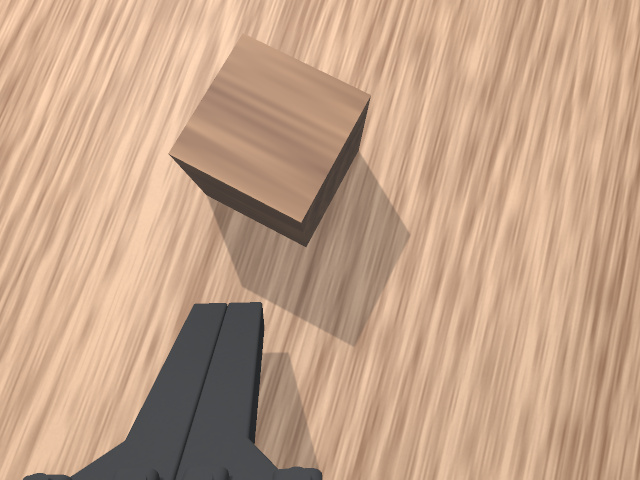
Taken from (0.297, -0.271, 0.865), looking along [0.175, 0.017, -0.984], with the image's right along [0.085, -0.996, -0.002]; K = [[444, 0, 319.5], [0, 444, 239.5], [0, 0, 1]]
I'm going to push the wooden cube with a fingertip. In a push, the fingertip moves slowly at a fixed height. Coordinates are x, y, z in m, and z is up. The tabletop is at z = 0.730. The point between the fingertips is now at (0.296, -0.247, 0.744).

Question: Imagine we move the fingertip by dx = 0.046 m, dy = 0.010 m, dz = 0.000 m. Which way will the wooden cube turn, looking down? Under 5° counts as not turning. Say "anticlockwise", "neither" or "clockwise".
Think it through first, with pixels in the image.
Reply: The push goes from (229, 316) to (215, 151).
In the image, it goes mostly up.
The center of mass is at (277, 151). Projected to the push's height, it's at (279, 156).
The push's line passes left of the center of mass.
Pushing up, left of the center of mass, turns it clockwise.
Answer: clockwise
